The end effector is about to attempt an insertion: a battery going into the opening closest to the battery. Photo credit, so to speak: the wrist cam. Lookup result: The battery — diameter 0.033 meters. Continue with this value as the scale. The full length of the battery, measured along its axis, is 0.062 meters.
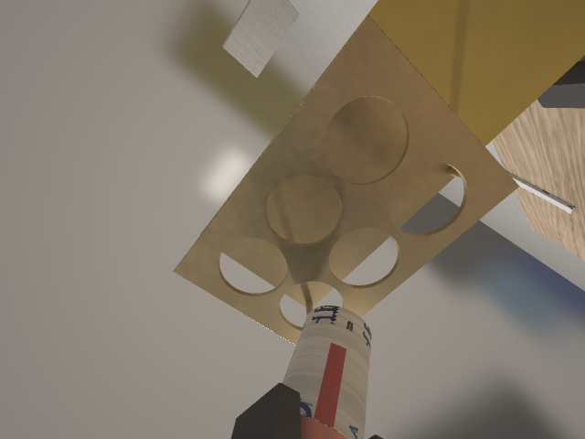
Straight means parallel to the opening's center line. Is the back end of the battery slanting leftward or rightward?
It slants leftward.
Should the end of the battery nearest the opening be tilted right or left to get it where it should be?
left
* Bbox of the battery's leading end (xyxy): [305, 304, 371, 353]
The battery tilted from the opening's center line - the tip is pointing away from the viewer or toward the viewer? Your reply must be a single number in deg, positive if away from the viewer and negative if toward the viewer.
-1.7
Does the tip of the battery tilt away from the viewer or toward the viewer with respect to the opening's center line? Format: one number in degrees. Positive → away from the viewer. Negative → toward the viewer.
-1.7
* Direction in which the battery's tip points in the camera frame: [0.33, -0.44, 0.84]
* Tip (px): (337, 329)
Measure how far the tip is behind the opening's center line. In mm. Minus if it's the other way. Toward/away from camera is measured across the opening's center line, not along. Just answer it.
5
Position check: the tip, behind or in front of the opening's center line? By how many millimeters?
5 mm behind
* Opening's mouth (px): (311, 307)
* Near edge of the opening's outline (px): (307, 281)
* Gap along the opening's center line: 12 mm
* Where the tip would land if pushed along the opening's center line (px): (333, 312)
